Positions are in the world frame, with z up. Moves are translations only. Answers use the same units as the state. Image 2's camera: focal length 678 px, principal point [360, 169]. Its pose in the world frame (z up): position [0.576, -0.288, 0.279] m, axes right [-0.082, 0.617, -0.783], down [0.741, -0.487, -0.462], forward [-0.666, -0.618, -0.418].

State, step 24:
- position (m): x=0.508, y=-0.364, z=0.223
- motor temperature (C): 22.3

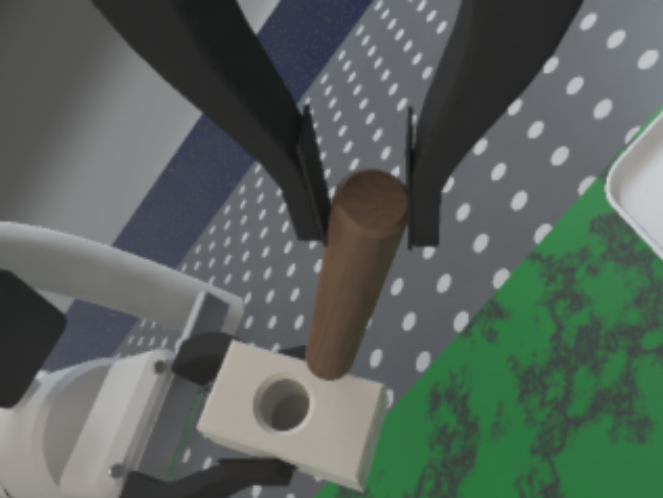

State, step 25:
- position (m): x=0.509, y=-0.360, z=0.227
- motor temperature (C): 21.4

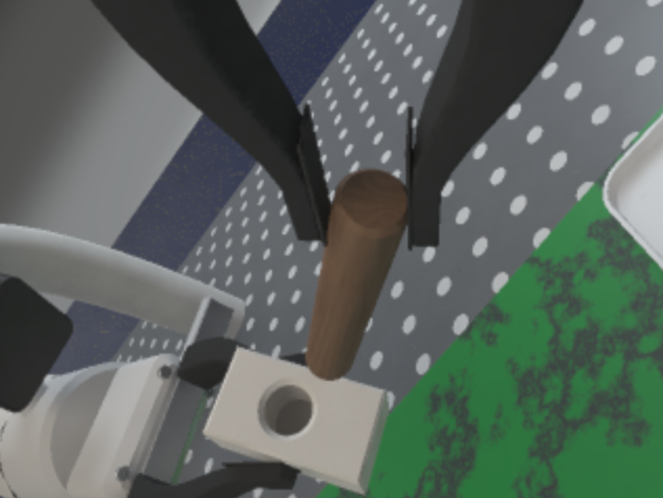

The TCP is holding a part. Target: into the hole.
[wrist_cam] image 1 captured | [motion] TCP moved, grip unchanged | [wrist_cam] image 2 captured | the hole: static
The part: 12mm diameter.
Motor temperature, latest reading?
21.4 C
